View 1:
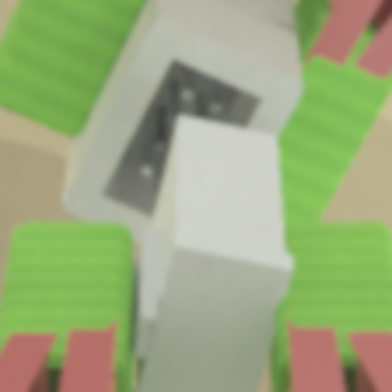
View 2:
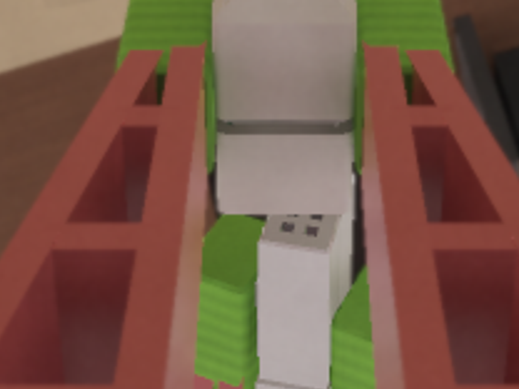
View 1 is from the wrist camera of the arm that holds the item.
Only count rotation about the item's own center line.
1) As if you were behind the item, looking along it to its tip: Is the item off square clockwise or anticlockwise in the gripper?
Clockwise
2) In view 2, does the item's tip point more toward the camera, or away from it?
Toward
